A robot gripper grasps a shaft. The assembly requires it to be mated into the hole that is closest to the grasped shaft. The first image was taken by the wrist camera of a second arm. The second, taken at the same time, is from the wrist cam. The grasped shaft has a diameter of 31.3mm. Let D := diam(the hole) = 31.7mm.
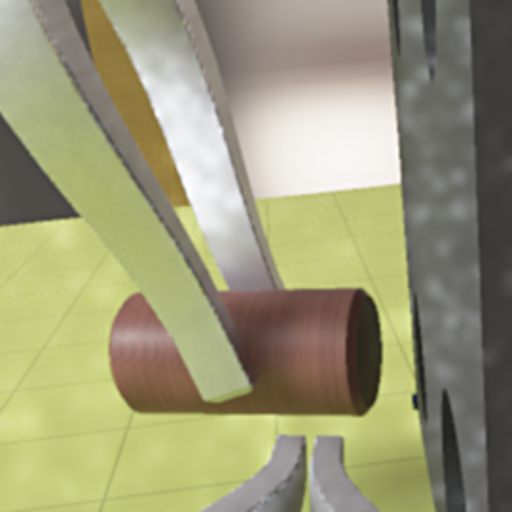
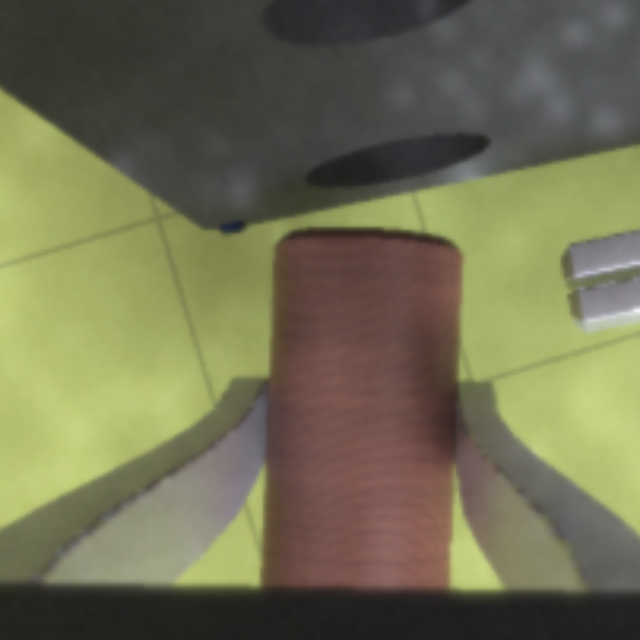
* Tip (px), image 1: (370, 352)
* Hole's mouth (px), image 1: (420, 358)
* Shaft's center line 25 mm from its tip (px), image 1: (272, 352)
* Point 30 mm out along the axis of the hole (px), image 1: (293, 370)
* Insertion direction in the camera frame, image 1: [1.00, -0.09, -0.01]
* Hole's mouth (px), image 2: (397, 162)
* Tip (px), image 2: (369, 238)
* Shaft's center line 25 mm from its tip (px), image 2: (363, 388)
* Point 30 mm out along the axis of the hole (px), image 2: (434, 338)
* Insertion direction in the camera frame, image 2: [-0.21, -0.98, 0.00]
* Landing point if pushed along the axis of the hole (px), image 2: (355, 170)
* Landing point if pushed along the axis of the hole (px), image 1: (418, 348)
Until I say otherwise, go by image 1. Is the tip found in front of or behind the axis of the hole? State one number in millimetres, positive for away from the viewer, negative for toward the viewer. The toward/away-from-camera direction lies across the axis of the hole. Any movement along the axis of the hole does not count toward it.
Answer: 7
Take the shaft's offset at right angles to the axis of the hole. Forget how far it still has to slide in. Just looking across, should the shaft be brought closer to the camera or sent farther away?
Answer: closer
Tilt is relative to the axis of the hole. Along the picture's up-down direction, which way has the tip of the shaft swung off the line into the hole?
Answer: Downward
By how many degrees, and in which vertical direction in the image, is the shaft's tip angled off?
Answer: 5° down
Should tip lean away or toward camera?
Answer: away
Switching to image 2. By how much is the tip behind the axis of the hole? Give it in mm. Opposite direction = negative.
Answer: 0
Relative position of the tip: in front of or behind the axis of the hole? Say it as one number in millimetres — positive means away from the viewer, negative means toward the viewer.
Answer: 0
